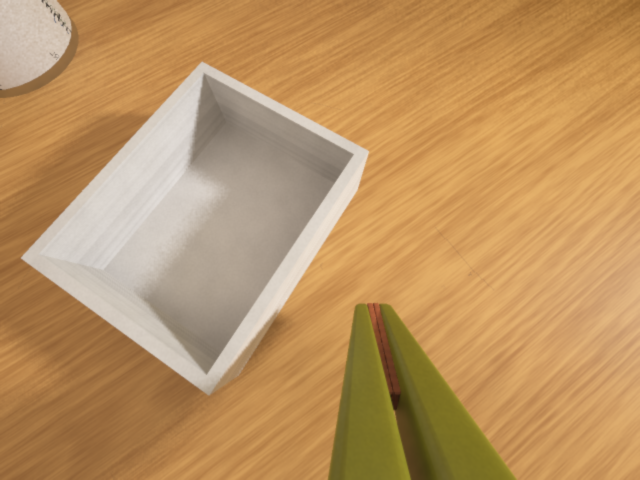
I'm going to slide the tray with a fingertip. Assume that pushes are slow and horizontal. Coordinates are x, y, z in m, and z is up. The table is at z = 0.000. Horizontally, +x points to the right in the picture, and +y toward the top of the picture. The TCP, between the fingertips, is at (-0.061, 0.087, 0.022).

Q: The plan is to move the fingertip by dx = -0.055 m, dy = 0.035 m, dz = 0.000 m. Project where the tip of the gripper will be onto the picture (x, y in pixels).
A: (224, 216)

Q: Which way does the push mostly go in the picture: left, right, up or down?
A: left

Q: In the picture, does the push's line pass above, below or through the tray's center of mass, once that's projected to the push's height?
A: Through it

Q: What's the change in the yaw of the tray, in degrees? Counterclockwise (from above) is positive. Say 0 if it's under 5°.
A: 0
